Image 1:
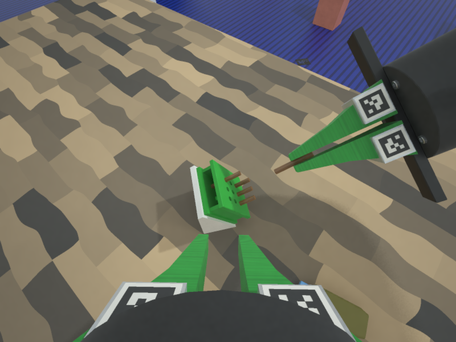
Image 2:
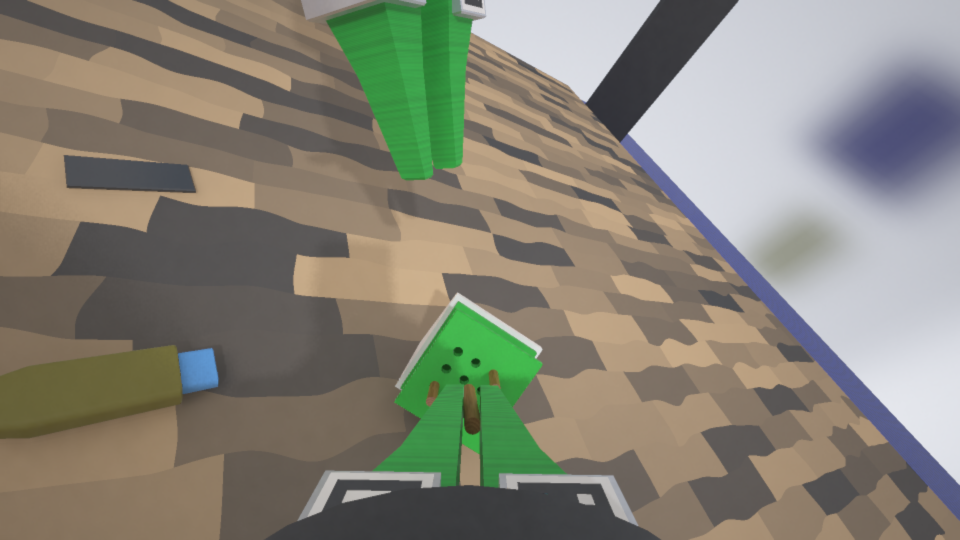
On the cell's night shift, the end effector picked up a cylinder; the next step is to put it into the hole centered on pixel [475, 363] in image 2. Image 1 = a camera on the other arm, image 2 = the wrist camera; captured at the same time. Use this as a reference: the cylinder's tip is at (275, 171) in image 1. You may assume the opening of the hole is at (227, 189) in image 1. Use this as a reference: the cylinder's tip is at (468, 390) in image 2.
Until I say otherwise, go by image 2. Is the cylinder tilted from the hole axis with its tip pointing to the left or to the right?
left
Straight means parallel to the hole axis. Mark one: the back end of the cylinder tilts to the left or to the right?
right
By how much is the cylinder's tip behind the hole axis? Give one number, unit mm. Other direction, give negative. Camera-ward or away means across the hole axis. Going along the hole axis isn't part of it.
-7.7
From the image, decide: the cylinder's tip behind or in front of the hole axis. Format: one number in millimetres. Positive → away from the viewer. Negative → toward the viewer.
-7.7
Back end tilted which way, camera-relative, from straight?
Toward the camera.
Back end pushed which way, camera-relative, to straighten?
Away from the camera.
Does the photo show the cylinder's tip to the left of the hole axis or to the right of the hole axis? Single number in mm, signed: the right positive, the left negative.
-2.6
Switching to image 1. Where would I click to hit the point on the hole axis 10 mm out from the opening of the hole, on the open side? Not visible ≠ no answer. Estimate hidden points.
(237, 184)
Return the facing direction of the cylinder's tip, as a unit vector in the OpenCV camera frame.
[-0.76, 0.43, 0.49]
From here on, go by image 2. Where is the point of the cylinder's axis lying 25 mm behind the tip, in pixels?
(472, 419)
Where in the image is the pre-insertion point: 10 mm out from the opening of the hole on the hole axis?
(476, 372)
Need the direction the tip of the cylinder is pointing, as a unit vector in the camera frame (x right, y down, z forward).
[-0.06, 0.02, 1.00]
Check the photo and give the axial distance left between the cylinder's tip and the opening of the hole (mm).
43.8 mm
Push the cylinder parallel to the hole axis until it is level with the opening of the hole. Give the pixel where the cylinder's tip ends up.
(469, 345)
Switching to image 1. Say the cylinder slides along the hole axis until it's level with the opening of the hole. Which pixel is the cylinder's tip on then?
(226, 194)
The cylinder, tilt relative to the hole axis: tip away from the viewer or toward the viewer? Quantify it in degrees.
away, 9°
